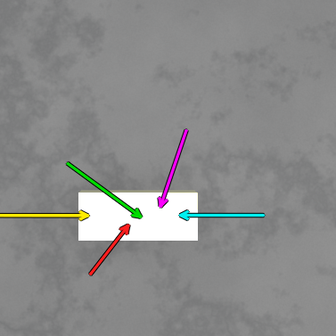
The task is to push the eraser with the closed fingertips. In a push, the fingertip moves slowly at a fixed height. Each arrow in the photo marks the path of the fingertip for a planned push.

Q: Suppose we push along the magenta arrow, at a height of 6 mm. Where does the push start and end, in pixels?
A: From (186, 130) to (160, 206)

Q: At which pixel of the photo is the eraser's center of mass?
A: (137, 214)

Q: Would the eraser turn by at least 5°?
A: Yes.
